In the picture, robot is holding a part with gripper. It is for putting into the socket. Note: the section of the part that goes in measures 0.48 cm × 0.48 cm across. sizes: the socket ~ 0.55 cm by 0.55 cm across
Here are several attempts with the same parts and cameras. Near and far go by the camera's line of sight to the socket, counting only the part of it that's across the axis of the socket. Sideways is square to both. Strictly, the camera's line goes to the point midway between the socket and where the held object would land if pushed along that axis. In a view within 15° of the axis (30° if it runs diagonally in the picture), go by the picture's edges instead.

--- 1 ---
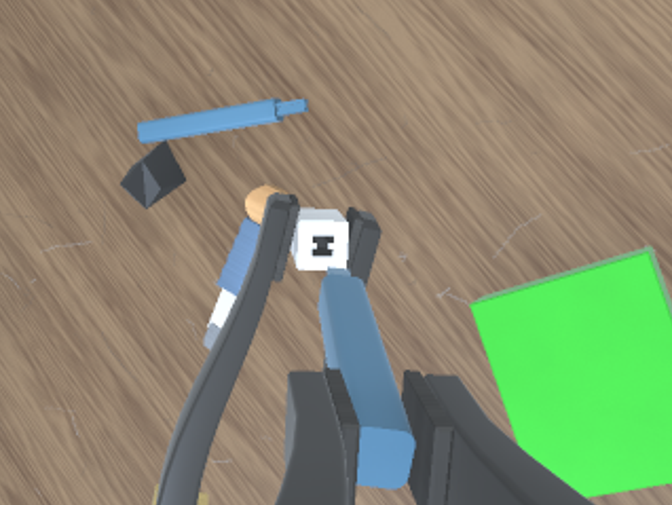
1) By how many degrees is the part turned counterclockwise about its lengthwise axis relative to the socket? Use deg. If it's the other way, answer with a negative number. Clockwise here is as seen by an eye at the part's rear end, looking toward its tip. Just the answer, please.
-5.5
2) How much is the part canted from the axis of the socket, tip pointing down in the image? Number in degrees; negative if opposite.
-5.7
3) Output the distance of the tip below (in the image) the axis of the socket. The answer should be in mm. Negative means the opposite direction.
+1.7
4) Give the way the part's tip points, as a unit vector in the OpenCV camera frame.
[0.06, -0.33, 0.94]

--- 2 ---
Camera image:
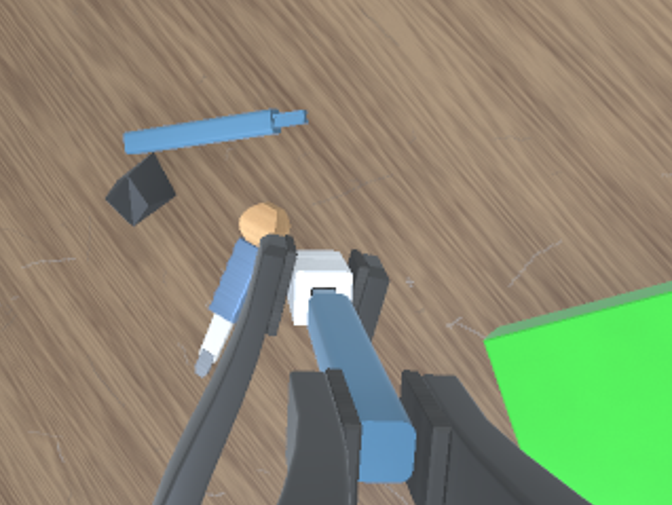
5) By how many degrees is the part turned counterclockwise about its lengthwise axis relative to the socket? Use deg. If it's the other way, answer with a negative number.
0.0
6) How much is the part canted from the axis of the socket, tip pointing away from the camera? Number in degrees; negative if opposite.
0.0
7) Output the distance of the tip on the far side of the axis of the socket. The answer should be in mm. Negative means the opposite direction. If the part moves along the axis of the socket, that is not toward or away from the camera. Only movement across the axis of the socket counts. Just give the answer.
0.0
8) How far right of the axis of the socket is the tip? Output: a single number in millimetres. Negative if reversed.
0.0
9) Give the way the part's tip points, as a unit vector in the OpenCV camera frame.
[0.03, -0.26, 0.96]

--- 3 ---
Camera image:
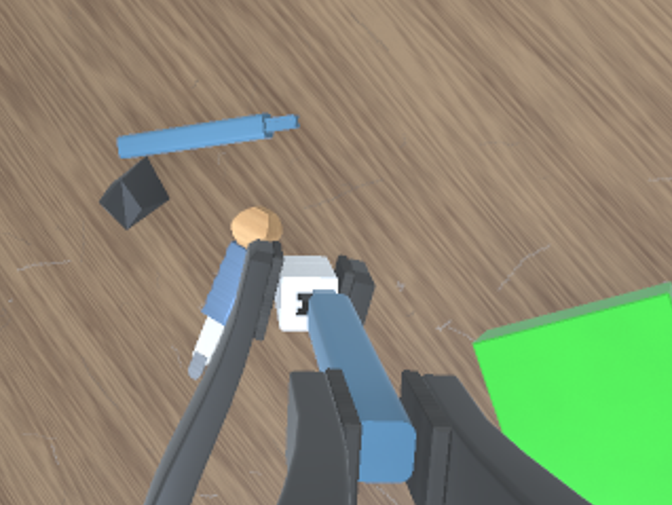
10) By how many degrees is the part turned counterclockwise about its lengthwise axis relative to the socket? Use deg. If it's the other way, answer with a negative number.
0.0
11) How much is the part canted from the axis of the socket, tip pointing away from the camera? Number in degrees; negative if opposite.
0.0
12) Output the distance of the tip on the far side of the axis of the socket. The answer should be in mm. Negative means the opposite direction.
-0.7
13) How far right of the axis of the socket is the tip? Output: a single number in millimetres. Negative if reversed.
+3.4
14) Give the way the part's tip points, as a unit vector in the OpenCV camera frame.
[0.03, -0.26, 0.96]
